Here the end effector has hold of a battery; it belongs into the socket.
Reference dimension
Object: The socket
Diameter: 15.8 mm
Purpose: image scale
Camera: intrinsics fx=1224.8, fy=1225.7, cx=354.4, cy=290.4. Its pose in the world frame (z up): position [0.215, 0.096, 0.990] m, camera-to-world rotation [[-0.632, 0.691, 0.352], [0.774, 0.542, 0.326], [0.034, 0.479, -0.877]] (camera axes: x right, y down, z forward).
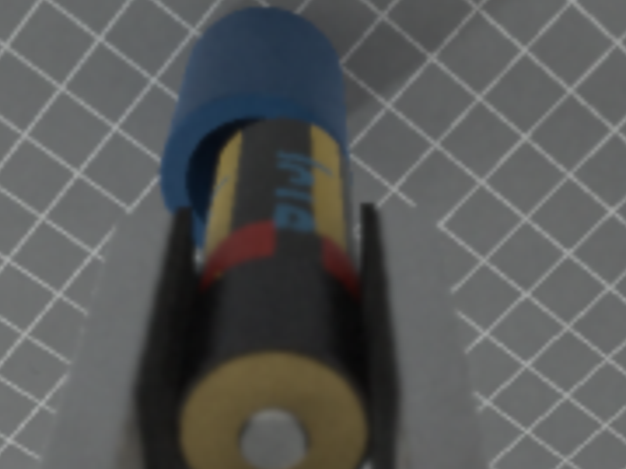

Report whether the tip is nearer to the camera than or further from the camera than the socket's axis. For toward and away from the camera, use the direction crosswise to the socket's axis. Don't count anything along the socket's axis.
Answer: Nearer
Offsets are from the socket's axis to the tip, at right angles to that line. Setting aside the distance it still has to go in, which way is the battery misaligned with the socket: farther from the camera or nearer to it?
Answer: Nearer
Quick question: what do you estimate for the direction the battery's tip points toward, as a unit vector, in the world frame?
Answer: [0.04, 0.03, -1.00]
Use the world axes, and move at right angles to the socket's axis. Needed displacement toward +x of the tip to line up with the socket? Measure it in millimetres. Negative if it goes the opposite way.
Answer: 4.7
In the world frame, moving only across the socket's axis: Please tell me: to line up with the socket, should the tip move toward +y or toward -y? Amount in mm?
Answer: -y, 0.5 mm
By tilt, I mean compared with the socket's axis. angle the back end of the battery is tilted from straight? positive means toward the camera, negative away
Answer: +2.8°
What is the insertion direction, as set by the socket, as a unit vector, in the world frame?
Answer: [0.00, 0.00, -1.00]
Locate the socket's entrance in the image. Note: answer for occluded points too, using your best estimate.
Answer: (255, 183)
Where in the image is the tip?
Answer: (283, 180)
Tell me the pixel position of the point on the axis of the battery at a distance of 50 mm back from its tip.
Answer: (273, 434)
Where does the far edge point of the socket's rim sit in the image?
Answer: (251, 245)
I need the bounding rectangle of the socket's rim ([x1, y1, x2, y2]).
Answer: [185, 117, 325, 245]
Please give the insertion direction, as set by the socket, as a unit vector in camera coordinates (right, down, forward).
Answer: [-0.03, -0.48, 0.88]
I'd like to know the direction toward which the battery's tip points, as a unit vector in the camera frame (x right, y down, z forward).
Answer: [-0.04, -0.44, 0.90]
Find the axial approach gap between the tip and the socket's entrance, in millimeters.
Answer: 7.1 mm
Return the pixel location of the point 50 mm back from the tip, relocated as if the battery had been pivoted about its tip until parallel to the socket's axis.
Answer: (270, 462)
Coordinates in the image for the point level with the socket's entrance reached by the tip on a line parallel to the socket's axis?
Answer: (284, 155)
